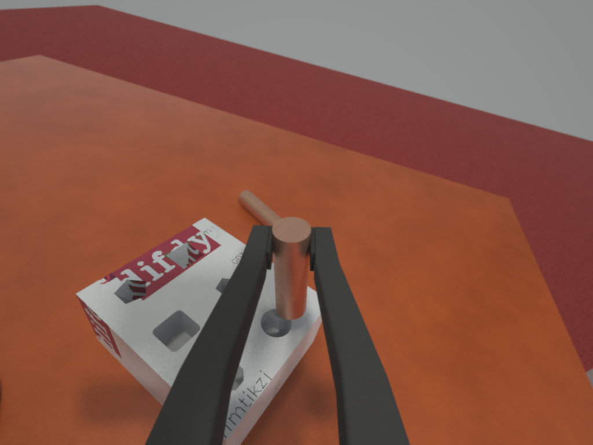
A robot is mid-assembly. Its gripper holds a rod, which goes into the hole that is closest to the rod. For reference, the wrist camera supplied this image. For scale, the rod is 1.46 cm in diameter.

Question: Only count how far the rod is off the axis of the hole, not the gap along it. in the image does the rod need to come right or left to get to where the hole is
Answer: left

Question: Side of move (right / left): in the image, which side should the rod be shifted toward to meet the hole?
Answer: Left

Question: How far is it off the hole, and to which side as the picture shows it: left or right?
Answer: 4.9 mm to the right

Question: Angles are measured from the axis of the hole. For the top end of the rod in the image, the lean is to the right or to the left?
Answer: left

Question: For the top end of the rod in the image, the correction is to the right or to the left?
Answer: right

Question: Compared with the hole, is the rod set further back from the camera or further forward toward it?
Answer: Further back

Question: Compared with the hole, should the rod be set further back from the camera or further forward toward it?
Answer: Further forward
